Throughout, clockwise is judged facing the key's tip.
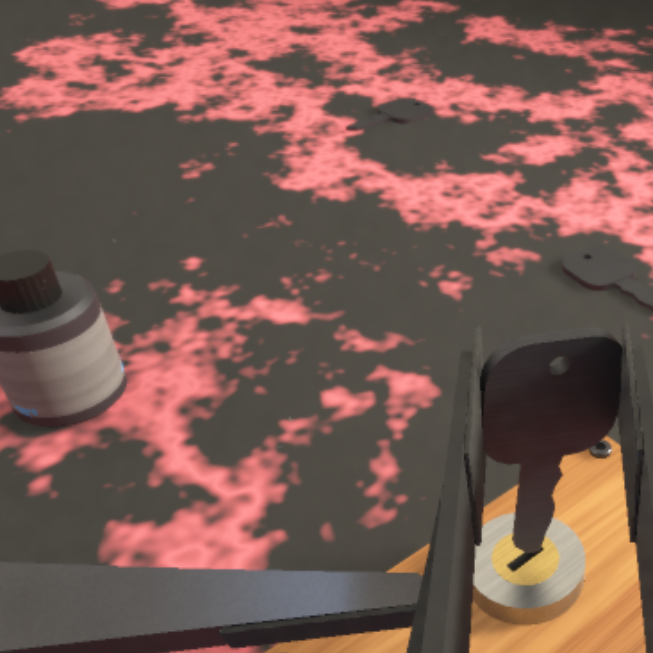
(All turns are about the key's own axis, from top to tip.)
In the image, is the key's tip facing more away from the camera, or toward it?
away
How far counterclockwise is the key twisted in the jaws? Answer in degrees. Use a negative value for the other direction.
-21
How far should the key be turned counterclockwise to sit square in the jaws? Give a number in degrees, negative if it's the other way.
21
